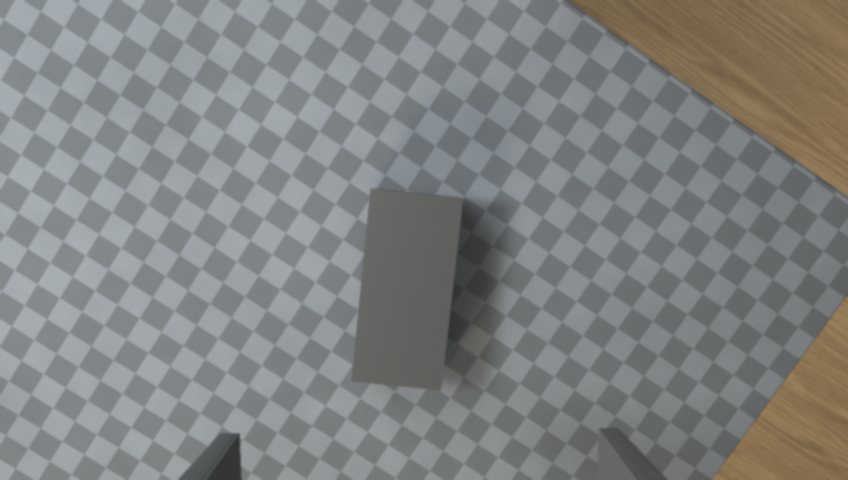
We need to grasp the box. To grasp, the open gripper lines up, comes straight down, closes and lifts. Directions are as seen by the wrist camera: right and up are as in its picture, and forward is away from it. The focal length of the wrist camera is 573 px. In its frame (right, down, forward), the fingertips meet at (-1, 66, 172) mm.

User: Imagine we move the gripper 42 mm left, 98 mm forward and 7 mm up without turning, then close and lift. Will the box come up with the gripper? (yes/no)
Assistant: no
